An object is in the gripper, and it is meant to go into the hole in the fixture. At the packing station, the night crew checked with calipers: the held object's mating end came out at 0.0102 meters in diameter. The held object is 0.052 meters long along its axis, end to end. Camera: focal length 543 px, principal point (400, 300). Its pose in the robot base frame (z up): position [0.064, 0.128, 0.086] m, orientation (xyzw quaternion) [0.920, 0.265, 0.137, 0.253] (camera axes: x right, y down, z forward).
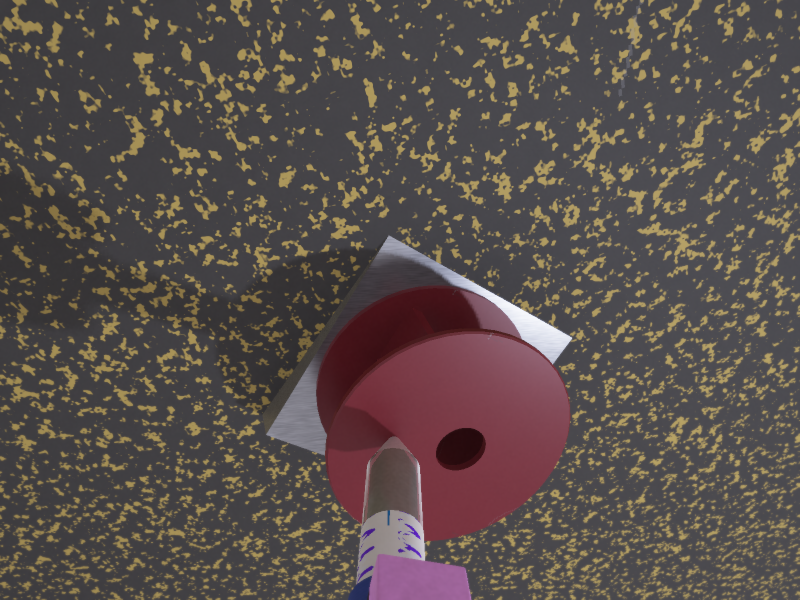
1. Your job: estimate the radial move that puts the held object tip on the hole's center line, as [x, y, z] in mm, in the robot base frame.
[15.2, 3.7, -0.7]

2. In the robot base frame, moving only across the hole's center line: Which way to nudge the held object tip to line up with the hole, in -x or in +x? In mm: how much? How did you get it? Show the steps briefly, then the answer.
Move right ≈ 12.4 mm, along [0.62, 0.77, -0.14]
Move away from the camera ≈ 9.6 mm, along [0.79, -0.61, 0.11]
x: 12.4 × 0.62 + 9.6 × 0.79 = 15.3 mm
=> +x, 15.3 mm

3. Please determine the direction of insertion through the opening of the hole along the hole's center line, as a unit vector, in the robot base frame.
[0.00, -0.18, -0.98]

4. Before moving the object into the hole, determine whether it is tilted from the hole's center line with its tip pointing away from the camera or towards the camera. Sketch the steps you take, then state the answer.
Tip at (393, 441)
20 mm back along its center line: (392, 511)
If it were straight, that would be at (418, 514)
The difference has a component of 10.5 px towards the camera
At about 4.25 px/mm, that's 10.5 / 4.25 = 2.5 mm
Its tail end leans asin(2.5 / 20) = 7° that way, so its tip points away from the camera
=> away

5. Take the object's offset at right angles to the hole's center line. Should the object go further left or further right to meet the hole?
right

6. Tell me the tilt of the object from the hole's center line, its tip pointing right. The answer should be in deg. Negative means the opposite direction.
11

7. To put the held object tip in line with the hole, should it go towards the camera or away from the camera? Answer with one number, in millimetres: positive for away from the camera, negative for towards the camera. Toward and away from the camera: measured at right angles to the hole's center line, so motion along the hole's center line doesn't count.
9.6

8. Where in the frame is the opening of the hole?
(461, 449)

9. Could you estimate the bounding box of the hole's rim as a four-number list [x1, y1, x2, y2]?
[435, 427, 485, 470]

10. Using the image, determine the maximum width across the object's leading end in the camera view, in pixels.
12 px

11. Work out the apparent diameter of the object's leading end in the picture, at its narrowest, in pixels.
10 px

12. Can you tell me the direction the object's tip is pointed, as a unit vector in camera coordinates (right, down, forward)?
[0.00, -0.35, 0.94]

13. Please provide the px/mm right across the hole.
4.6

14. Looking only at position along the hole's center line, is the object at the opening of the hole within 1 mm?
yes

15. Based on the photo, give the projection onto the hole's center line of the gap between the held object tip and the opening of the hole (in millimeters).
0.4 mm

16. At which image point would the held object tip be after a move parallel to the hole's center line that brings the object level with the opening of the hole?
(393, 440)
